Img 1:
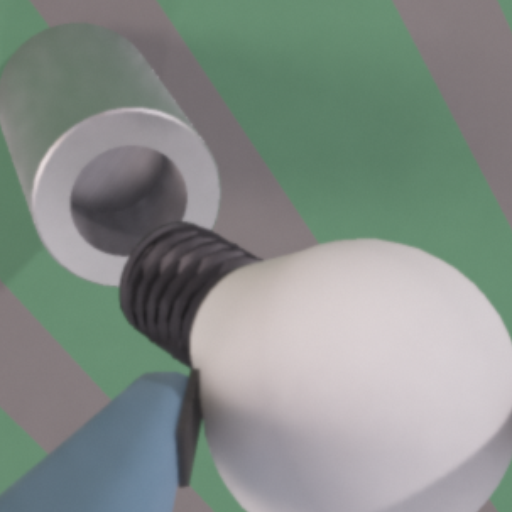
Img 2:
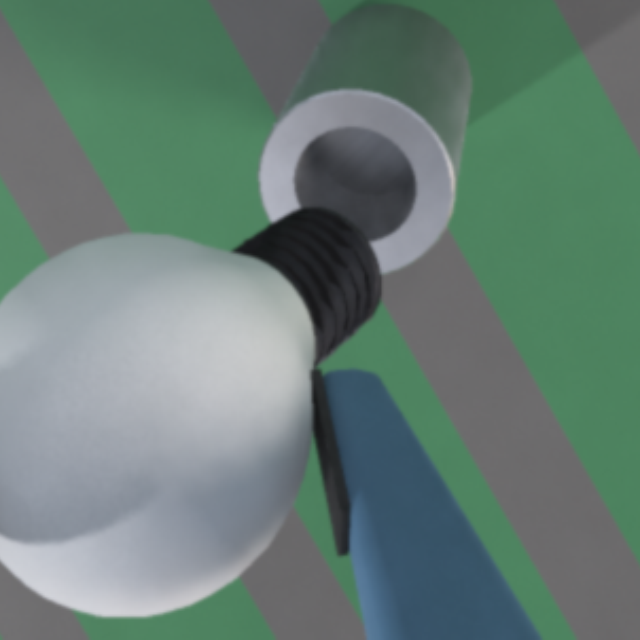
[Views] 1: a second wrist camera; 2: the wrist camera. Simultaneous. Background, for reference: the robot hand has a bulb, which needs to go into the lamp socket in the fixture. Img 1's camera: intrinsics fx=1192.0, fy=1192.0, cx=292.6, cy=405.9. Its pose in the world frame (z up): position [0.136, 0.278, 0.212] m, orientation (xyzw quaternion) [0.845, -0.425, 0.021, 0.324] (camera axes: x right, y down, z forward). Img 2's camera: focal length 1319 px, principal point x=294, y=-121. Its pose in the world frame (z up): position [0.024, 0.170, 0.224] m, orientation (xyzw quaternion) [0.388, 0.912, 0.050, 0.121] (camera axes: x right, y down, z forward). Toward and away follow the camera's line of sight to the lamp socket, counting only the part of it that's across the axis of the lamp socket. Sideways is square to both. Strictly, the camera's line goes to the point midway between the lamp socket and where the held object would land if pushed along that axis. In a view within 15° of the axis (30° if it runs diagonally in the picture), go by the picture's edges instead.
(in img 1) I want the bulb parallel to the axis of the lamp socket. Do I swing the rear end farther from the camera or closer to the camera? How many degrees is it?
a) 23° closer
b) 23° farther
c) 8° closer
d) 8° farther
c
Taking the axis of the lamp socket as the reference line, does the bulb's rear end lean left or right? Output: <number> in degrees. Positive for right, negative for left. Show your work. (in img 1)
Leading end at x=168, y=278
50 mm back along its center line: x=433, y=445
If it were straight, that would be at x=281, y=497
The difference has a component of 163.1 px right
At about 9.54 px/mm, that's 163.1 / 9.54 = 17.1 mm
Its rear end leans asin(17.1 / 50) = 20° that way, so its leading end points left
Final answer: +20
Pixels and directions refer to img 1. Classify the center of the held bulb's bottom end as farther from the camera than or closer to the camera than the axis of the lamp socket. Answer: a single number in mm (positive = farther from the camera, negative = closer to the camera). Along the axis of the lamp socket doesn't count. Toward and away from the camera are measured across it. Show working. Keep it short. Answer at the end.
Img 1: leading end at x=168, y=278, lamp socket at x=129, y=202
Img 2: leading end at x=326, y=267, lamp socket at x=354, y=185
Let g be the gap along the axis, d the offset away from img 1's camera, and s the offset to the right in img 1
s ≈ 0.0 mm
In img 1 it looks 11.2 mm out along the axis: 0.43 g + 0.9 d = 11.2
In img 2 it looks 10.8 mm out along the axis: 0.42 g - 0.72 d + 0.54 s = 10.8
Solving: g = 25.9 mm, d = 0.1 mm
Final answer: +0.1
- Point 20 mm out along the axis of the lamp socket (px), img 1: x=159, y=259
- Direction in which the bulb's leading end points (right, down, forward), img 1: [-0.64, -0.43, 0.64]
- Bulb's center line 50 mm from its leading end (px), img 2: x=58, y=475
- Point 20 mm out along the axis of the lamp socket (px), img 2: x=333, y=247
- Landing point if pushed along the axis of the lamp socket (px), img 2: x=354, y=184
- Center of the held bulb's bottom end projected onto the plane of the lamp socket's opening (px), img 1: x=129, y=202
